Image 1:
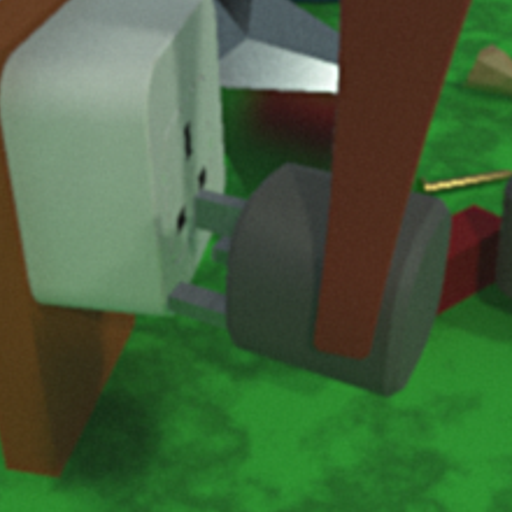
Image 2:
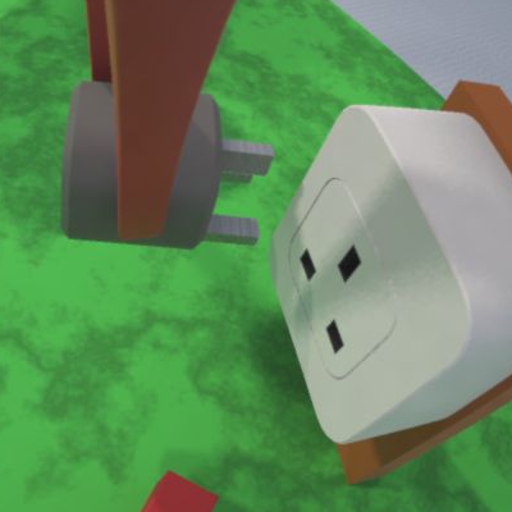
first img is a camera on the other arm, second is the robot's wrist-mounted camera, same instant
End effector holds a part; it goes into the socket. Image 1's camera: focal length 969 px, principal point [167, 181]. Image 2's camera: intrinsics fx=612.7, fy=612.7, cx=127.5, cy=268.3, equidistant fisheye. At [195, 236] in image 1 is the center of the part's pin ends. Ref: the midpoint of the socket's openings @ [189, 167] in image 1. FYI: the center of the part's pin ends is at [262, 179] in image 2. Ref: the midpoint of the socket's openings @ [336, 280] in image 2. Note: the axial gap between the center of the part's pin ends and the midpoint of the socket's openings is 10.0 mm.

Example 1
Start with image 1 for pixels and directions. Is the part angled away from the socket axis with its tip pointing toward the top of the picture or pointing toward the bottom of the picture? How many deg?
up, 10°

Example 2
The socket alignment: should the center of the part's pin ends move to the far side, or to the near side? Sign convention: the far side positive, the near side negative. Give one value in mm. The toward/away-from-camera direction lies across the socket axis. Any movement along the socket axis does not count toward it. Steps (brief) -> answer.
Image 1: tip at [195, 236], socket at [189, 167]
Image 2: tip at [262, 179], socket at [336, 280]
Let g be the gap along the axis, d the offset away from image 1's camera, and s the offset downward in image 1
s ≈ 16.5 mm
In image 1 it looks 2.4 mm out along the axis: 0.97 g + 0.25 d - 0.01 s = 2.4
In image 2 it looks -29.1 mm across the axis (down is positive): 1.0 d - 0.03 s = -29.1
Solving: g = 10.0 mm, d = -28.6 mm
=> 28.6

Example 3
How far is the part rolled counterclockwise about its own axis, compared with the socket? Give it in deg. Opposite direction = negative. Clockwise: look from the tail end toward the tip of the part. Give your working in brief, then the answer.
Across its tip, its midline runs from [195, 277] to [196, 192]
Matched to the socket, that would run from [196, 277] to [195, 192]
So it's rolled about 1° clockwise
=> -1

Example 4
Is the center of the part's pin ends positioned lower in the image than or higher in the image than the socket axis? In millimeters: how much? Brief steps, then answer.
Tip at [195, 236], socket at [189, 167]
Gap along the axis ≈ 10.0 mm
Pushed straight in, it lands at [153, 232]
Its miss has a component of 67.5 px toward the bottom of the picture
Scale that way ≈ 4.09 px/mm
Offset = 67.5 / 4.09 = 16.5 mm
=> lower, 16.5 mm

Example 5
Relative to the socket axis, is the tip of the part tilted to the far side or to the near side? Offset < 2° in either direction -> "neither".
far side
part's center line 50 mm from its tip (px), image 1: [412, 297]
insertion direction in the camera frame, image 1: [-0.96, -0.07, 0.27]
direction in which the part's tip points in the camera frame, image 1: [-0.88, -0.23, 0.42]
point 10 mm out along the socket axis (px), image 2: [302, 283]
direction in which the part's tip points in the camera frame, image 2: [0.99, 0.08, 0.06]
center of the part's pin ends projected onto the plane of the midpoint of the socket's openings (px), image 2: [294, 178]
